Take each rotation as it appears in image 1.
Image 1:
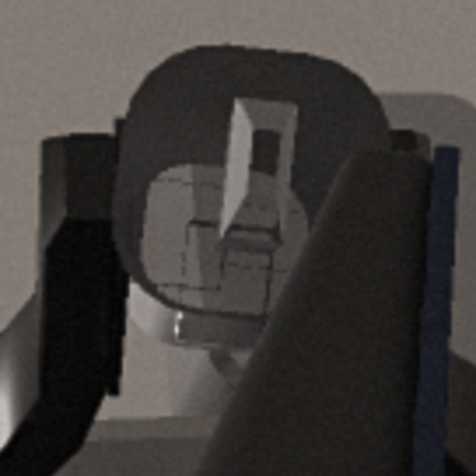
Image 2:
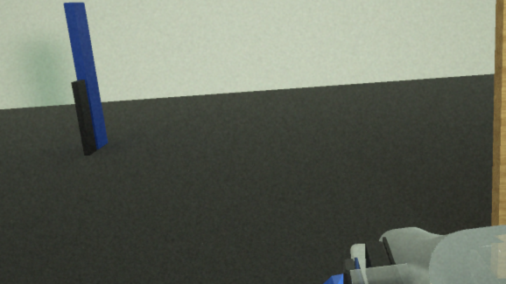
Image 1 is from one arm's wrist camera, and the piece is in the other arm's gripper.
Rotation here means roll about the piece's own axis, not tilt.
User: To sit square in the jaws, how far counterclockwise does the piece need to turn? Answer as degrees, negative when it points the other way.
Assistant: 8

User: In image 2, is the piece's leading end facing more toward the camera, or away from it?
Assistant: Away

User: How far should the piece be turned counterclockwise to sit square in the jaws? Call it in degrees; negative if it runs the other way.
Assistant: 8
